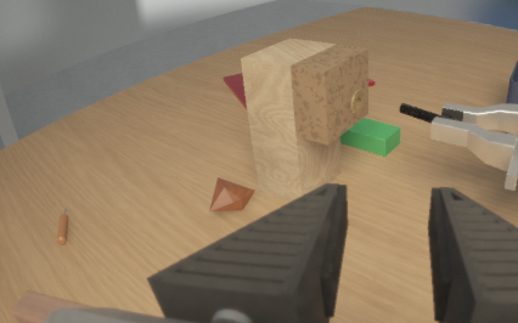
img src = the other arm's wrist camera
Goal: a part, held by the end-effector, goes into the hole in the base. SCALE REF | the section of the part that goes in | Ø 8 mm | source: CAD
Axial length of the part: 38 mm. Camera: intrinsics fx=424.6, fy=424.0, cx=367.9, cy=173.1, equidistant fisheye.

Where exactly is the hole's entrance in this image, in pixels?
(358, 102)

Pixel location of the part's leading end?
(401, 107)

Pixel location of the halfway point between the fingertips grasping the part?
(438, 120)

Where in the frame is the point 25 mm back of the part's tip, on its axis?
(432, 118)

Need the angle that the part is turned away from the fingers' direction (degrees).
10°

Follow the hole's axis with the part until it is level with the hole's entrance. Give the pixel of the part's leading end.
(358, 98)

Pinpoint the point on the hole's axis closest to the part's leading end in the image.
(401, 111)

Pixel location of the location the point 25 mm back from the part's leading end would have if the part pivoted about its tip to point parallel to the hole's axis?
(433, 115)

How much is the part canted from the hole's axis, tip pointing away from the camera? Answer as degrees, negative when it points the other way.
4

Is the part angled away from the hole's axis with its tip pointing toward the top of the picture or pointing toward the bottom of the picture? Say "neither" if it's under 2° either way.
up

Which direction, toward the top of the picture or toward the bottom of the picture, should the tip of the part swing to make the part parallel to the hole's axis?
down
